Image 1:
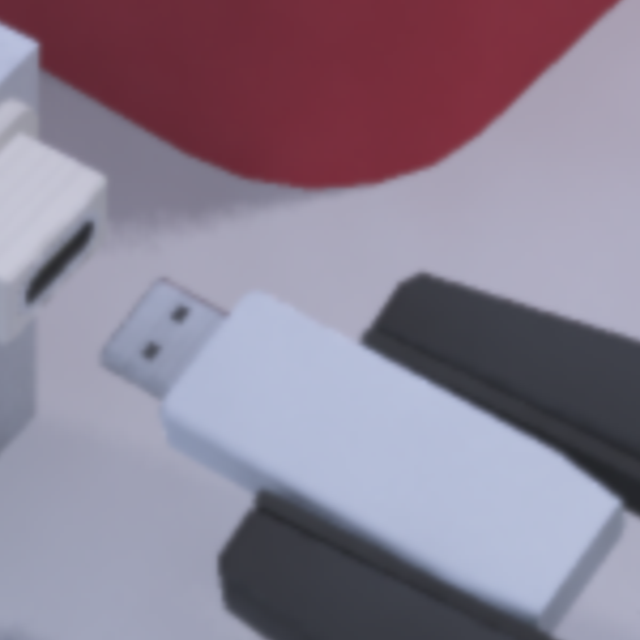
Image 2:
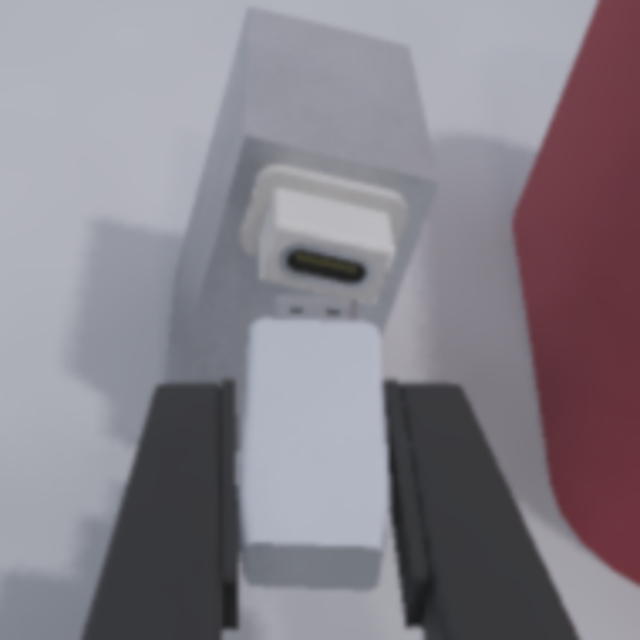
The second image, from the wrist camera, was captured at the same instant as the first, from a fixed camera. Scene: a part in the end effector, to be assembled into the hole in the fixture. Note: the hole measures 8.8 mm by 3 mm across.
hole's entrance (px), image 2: [326, 267]
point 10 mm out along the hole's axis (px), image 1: [171, 321]
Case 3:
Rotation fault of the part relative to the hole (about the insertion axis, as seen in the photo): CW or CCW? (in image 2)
CCW
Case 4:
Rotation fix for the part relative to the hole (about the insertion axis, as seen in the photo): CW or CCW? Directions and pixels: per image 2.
CW
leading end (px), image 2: [314, 304]
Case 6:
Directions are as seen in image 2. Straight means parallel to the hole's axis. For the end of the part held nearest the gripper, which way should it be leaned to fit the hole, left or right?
right
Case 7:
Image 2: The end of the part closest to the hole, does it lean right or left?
It leans right.
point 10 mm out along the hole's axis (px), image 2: [330, 320]
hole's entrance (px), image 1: [58, 261]
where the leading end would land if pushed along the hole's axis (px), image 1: [46, 275]
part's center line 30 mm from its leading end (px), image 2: [313, 495]
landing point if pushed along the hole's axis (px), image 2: [311, 264]
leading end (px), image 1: [131, 320]
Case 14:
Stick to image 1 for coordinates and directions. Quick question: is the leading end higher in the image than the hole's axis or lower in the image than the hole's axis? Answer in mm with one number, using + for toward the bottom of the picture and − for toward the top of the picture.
1
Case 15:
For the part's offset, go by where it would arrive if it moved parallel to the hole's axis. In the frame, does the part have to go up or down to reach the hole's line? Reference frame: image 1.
It has to go up in the frame.
